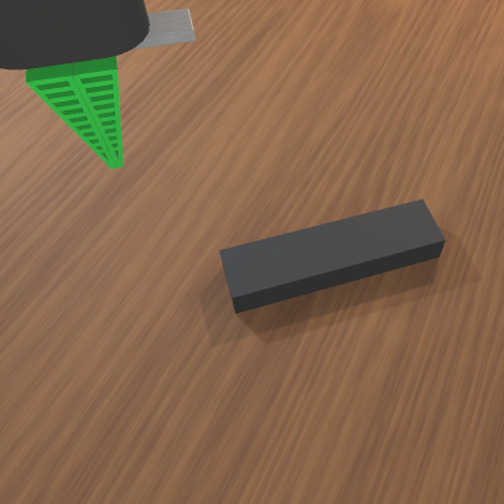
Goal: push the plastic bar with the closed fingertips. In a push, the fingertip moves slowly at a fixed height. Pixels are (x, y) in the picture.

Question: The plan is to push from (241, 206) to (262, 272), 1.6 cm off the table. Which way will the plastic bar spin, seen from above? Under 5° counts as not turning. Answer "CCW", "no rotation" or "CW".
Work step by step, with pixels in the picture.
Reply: In the picture, it goes mostly down.
The center of mass is at (333, 253).
The push's line passes left of the center of mass.
Pushing down, left of the center of mass, turns it counterclockwise.
Answer: CCW
